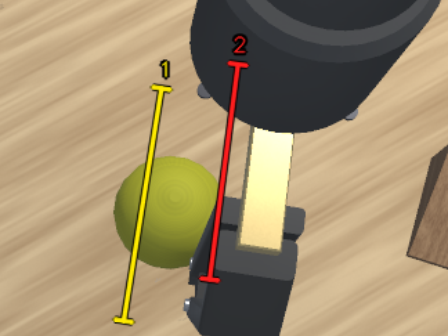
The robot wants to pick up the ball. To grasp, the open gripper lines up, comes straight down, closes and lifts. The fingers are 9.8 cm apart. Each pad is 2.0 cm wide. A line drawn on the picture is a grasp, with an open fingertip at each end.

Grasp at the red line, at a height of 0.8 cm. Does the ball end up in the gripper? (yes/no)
no
